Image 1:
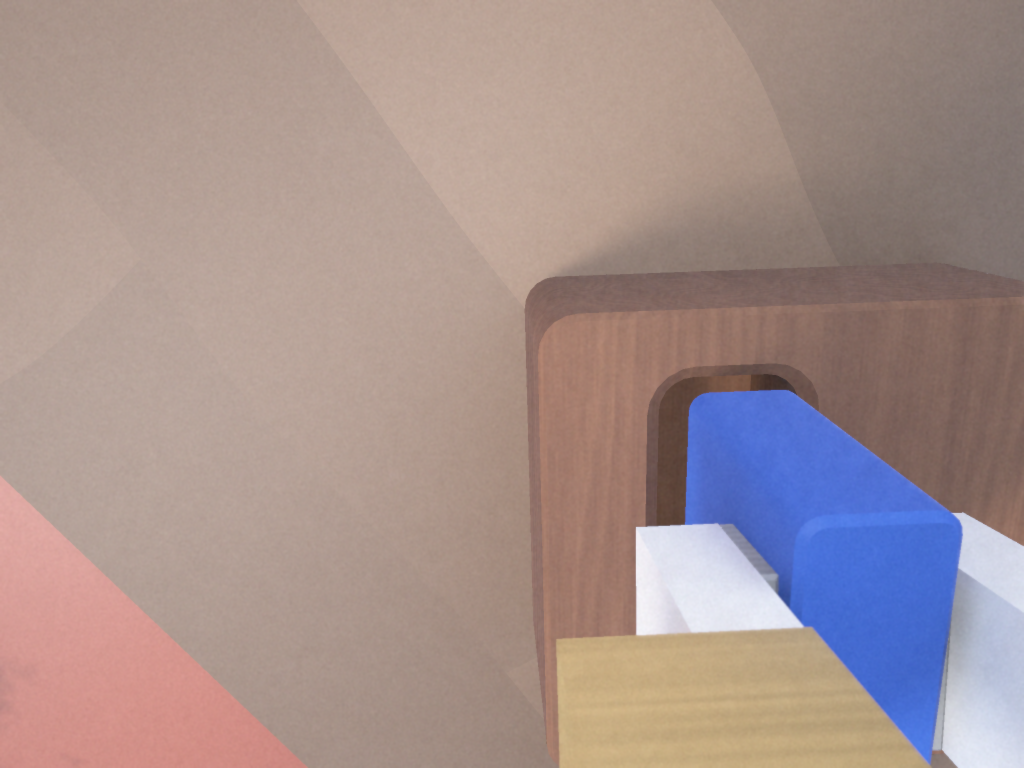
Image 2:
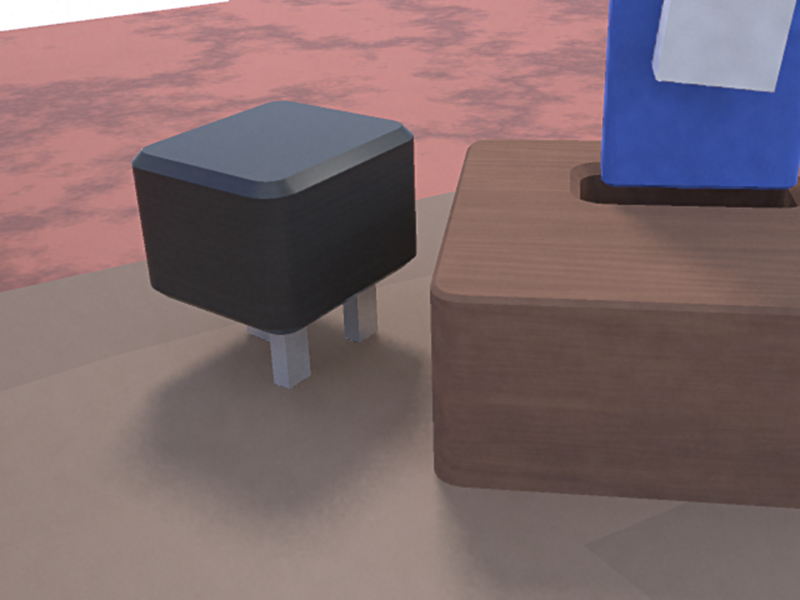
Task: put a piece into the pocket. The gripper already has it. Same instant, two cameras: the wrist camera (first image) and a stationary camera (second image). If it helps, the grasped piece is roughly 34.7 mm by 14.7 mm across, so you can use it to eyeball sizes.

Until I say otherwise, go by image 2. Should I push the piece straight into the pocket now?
Yes. It's lined up and straight, so guide it straight in.
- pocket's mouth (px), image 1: (728, 514)
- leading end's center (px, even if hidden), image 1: (737, 510)
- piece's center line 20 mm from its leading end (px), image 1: (791, 585)
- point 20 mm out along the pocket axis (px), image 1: (779, 588)
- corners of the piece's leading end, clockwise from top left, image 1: (693, 397), (792, 393), (777, 613), (686, 618)
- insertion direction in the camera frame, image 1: [-0.03, -0.28, 0.96]
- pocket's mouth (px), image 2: (685, 183)
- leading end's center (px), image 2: (694, 175)
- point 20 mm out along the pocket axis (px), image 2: (695, 79)
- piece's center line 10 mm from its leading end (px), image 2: (699, 124)
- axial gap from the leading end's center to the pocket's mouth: 2 mm
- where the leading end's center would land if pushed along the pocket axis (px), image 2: (693, 184)
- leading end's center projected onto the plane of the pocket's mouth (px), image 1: (733, 504)
